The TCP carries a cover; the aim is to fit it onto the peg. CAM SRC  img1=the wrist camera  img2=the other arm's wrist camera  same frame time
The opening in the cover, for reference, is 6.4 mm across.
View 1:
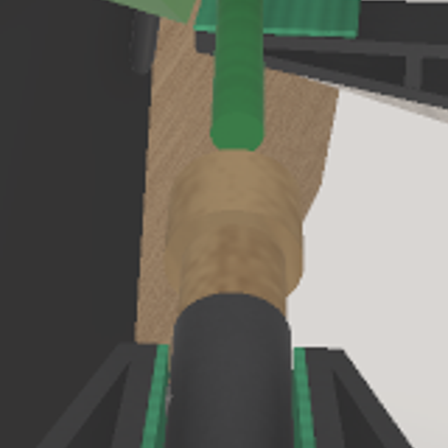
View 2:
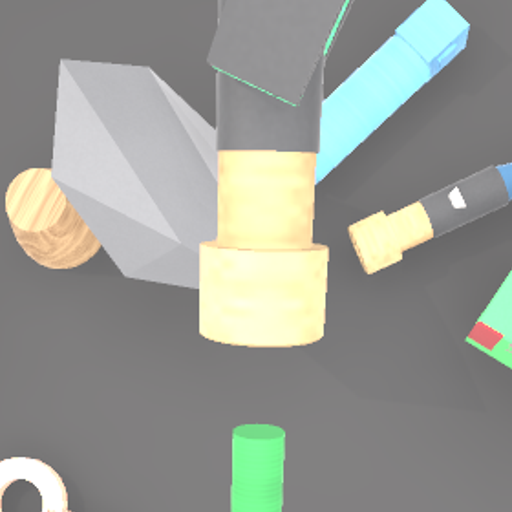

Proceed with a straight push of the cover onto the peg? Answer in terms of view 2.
Yes. It's lined up and straight, so slide it straight on.
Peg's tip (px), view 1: (237, 134)
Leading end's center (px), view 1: (235, 200)
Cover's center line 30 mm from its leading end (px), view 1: (229, 433)
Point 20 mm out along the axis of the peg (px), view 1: (234, 258)
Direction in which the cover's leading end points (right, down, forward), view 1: [0.02, -0.55, 0.83]
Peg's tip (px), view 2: (258, 431)
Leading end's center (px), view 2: (261, 334)
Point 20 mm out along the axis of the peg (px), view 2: (264, 252)
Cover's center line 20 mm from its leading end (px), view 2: (267, 141)
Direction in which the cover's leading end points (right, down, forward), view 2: [-0.03, 0.95, 0.30]
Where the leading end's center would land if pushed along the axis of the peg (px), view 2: (258, 431)
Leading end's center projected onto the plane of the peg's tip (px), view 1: (237, 134)
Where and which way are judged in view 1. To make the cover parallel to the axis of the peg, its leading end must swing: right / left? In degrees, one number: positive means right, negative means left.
0
